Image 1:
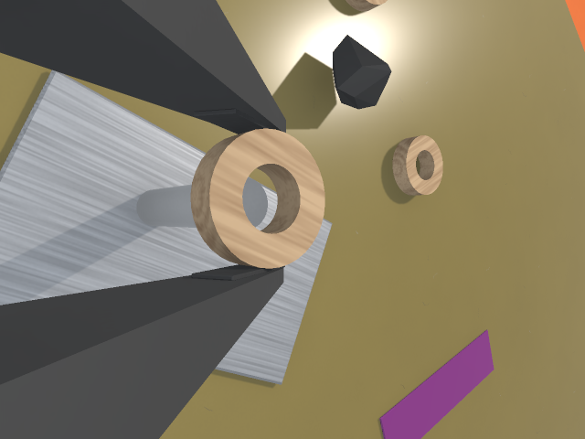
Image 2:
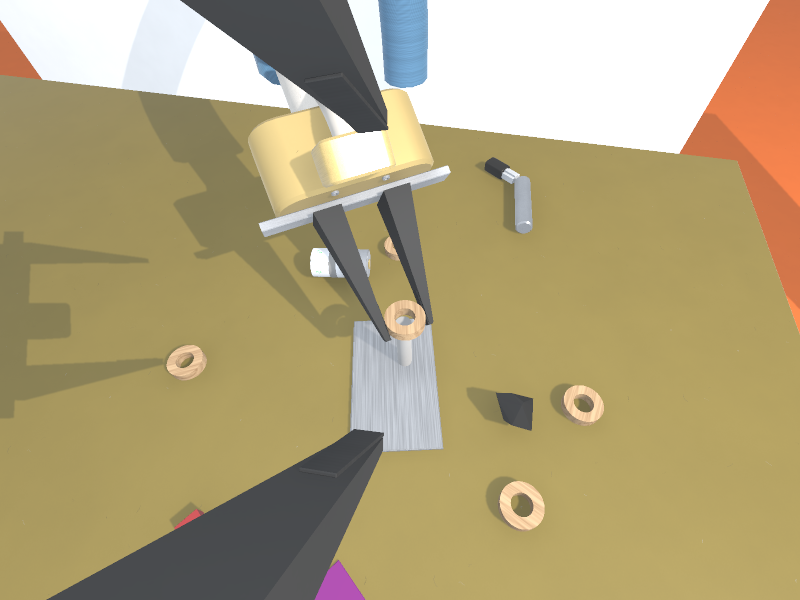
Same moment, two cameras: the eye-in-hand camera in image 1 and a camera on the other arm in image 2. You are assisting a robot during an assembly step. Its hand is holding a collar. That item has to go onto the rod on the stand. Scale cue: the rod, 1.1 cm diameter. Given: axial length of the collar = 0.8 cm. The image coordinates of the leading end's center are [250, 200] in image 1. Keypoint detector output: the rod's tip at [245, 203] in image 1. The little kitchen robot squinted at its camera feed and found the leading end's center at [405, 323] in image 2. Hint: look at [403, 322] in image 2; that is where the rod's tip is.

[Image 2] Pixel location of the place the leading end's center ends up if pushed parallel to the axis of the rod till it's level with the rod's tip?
[405, 323]
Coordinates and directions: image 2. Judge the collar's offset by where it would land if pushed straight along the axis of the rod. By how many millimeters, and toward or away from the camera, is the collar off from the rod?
0.6 mm toward the camera.
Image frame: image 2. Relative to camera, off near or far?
Near
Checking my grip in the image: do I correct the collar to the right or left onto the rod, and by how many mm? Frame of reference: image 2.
Left, 1.1 mm
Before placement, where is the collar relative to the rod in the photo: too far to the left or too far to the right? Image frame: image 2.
It's too far to the right.
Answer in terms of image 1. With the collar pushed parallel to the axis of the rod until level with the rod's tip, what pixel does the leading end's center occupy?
[250, 200]
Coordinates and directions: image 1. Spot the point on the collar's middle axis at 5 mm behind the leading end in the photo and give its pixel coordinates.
[263, 199]
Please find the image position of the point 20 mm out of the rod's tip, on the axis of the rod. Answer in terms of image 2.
[402, 305]
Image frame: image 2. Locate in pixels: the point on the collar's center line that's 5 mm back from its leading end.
[404, 319]
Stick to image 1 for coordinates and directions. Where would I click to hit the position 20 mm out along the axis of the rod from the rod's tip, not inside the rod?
[305, 201]
